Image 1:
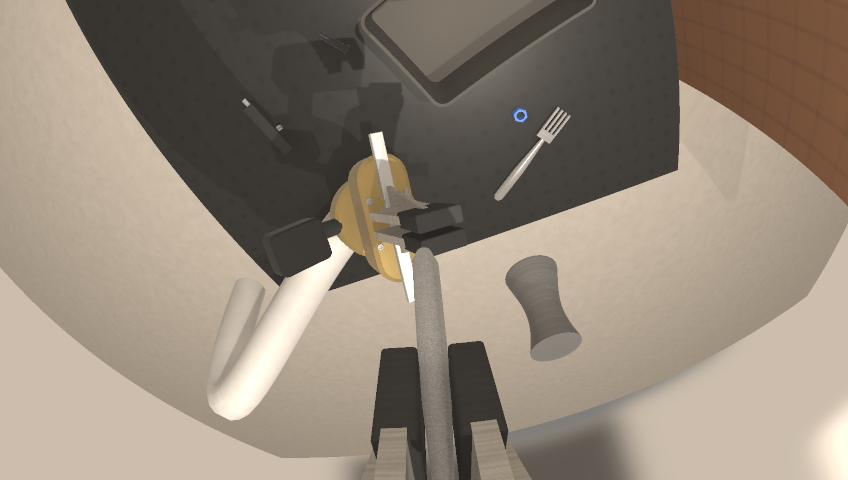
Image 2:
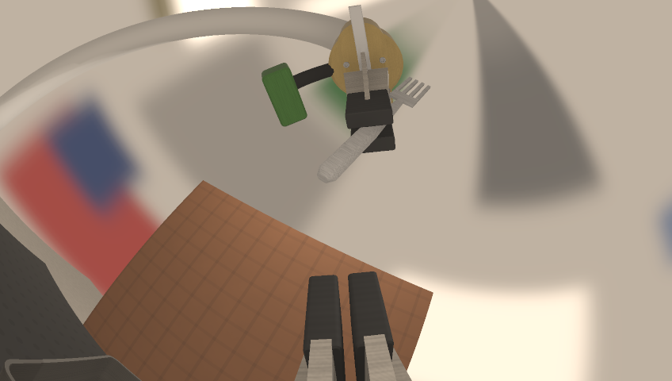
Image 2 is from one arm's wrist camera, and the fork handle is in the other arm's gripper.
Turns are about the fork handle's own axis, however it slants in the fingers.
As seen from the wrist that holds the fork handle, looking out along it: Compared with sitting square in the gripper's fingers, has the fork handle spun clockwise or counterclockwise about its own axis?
counterclockwise

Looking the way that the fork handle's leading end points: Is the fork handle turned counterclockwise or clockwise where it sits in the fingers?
counterclockwise
